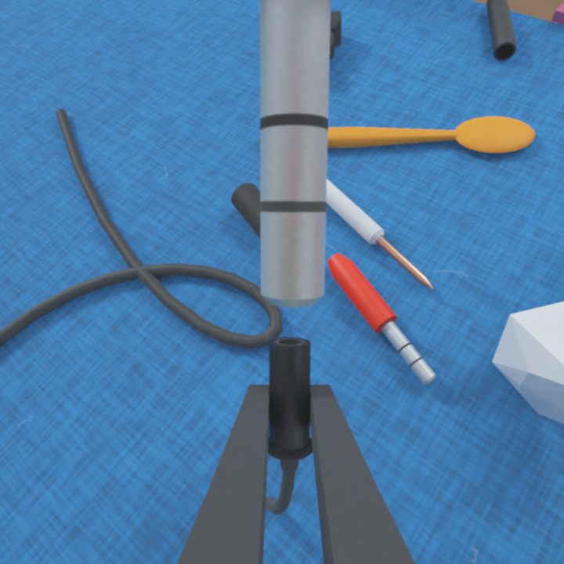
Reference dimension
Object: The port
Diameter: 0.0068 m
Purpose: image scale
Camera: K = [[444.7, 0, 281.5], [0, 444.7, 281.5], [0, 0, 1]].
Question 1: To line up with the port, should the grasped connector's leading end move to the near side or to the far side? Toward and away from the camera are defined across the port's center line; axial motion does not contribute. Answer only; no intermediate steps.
far side
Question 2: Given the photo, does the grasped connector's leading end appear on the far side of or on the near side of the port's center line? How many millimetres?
near side, 86.9 mm
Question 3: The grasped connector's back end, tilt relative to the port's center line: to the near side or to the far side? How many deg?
near side, 3°
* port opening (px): [289, 342]
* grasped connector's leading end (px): [292, 302]
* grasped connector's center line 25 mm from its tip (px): [295, 34]
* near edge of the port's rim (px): [289, 344]
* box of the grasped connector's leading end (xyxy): [270, 298, 314, 307]
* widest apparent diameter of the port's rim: 22 px
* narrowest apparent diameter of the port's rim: 6 px
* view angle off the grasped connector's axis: 78°
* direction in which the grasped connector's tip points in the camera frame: [-0.01, 0.99, 0.17]
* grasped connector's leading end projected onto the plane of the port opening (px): [291, 543]
